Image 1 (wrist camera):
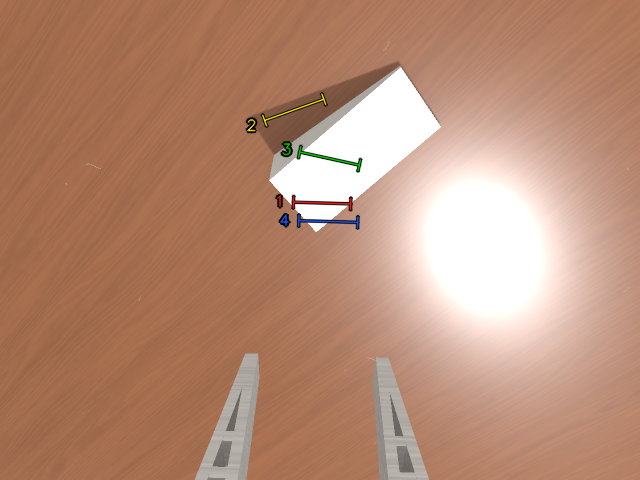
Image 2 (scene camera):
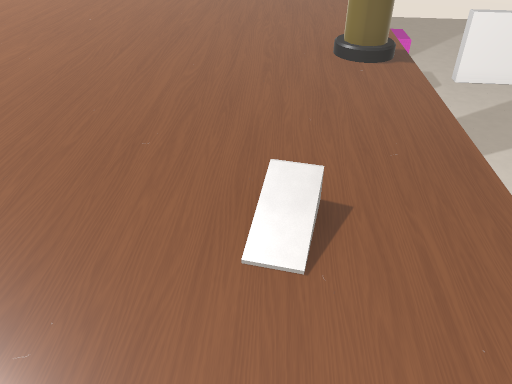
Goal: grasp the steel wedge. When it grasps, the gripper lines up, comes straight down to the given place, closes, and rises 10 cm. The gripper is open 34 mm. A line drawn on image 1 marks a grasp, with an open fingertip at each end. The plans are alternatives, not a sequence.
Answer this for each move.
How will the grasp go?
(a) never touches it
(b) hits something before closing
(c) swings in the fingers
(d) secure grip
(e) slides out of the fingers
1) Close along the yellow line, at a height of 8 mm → a
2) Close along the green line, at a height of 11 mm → b
